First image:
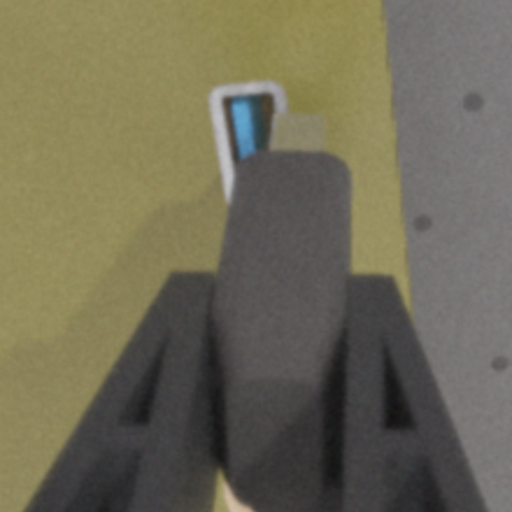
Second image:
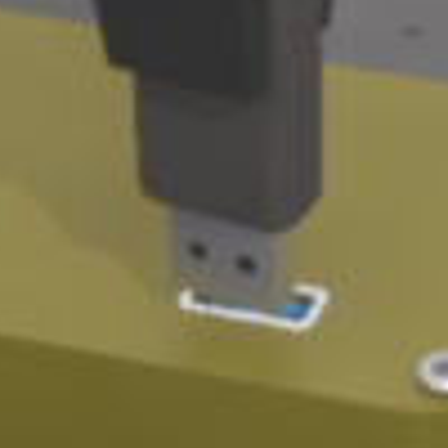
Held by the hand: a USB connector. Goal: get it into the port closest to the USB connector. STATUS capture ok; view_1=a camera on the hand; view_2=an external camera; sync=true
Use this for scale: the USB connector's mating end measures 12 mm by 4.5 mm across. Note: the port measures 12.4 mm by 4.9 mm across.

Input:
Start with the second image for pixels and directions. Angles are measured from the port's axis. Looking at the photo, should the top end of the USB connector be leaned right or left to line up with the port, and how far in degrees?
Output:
Left, 2.1°
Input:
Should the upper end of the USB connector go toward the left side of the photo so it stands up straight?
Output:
Yes
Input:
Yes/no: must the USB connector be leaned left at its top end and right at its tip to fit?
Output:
yes
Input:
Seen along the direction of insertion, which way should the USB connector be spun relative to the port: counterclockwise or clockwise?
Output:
It should be spun counterclockwise.
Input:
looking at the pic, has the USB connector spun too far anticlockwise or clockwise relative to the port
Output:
clockwise
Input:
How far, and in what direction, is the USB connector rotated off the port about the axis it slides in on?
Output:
6.6 degrees clockwise
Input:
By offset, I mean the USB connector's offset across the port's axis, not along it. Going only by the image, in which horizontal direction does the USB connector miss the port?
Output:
Leftward
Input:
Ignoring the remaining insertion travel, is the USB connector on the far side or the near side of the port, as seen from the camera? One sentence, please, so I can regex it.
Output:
It is on the near side.
